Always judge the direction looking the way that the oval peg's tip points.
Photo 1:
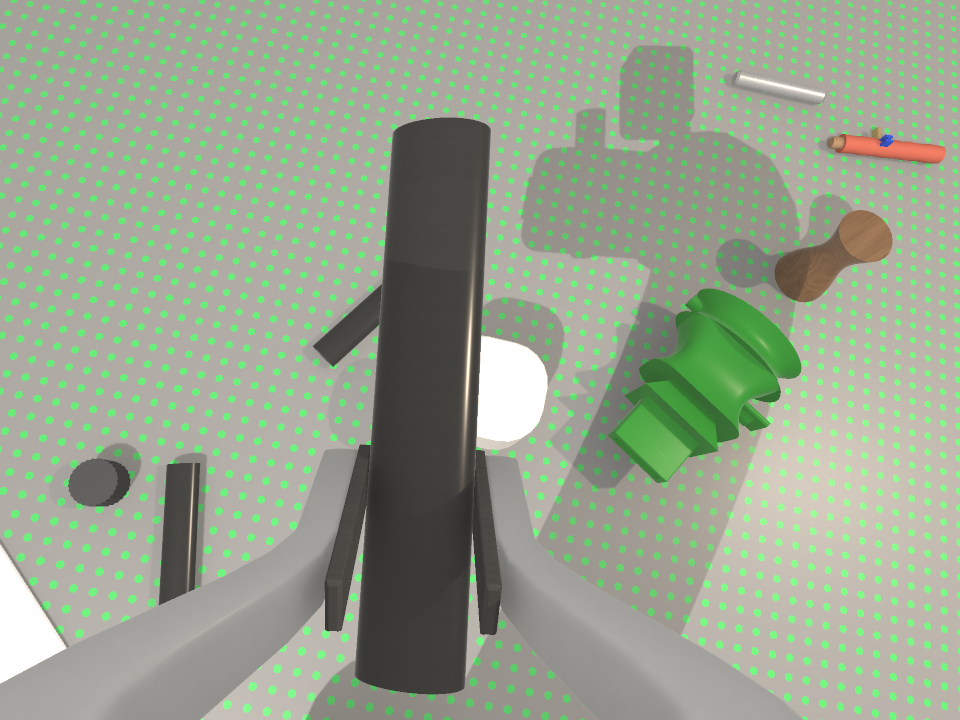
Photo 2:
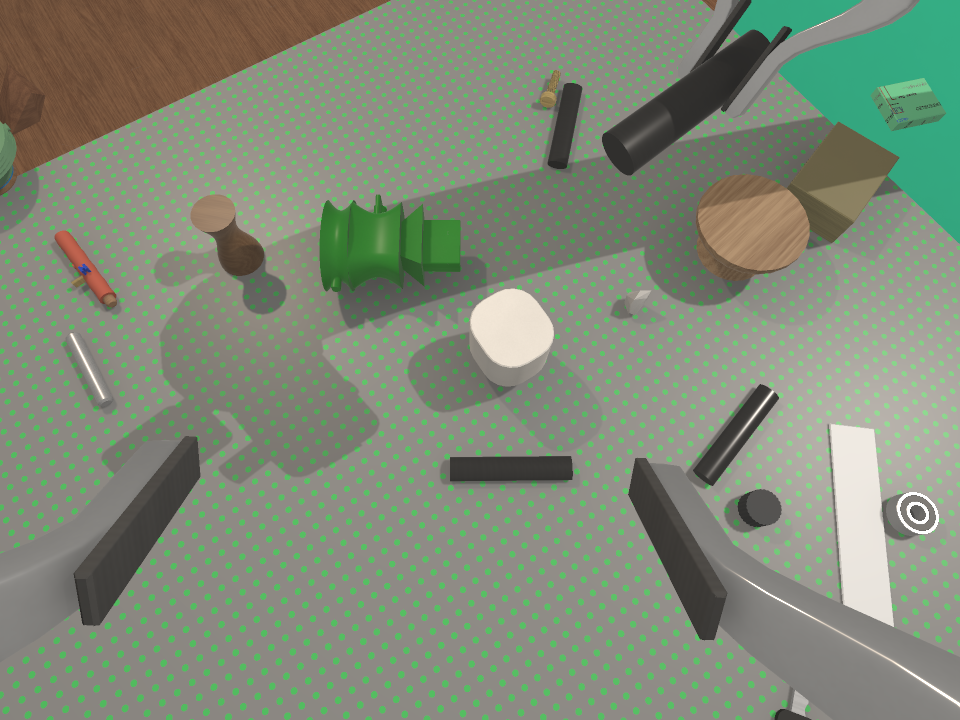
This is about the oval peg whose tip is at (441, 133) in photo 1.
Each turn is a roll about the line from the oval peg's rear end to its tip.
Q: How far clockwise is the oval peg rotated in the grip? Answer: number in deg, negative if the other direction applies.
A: -22

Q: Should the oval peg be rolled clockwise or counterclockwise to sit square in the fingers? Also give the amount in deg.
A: clockwise, 22 degrees

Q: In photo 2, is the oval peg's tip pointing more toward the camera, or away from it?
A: toward
